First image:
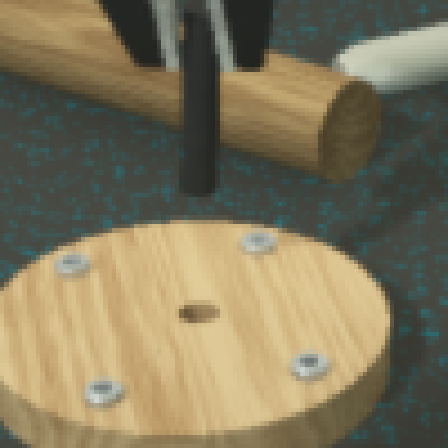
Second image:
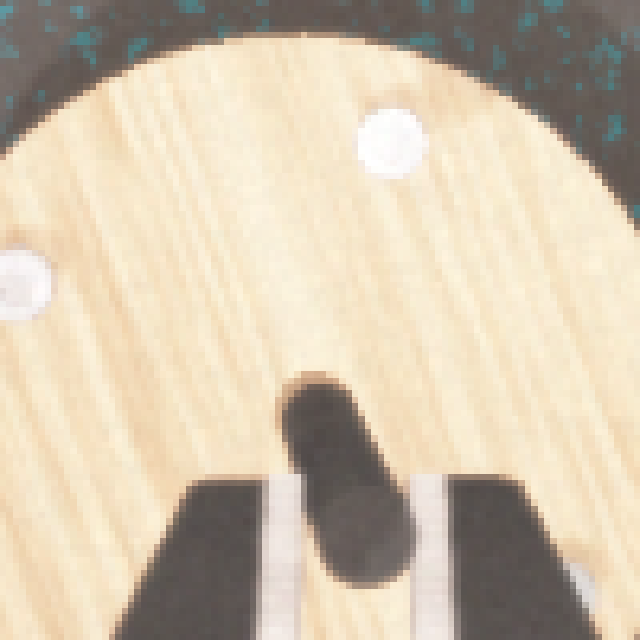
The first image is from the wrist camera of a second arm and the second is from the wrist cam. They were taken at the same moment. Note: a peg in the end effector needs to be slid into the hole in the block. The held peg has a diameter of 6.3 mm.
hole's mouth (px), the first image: [198, 312]
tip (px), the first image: [198, 188]
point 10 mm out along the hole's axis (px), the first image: [196, 261]
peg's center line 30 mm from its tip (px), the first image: [202, 23]
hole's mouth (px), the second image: [314, 411]
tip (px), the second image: [321, 424]
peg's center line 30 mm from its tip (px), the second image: [362, 526]
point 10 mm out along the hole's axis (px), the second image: [316, 437]
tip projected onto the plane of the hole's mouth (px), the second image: [315, 368]
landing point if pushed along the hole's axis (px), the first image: [203, 301]
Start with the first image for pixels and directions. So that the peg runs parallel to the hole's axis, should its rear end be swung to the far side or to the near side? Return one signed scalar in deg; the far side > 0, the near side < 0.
0
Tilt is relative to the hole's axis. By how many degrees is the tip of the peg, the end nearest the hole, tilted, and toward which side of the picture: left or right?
4° to the left
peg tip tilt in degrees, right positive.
-4
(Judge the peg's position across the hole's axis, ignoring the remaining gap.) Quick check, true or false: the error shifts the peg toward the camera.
False
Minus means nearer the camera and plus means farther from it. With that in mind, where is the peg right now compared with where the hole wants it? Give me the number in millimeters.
+3.6 mm
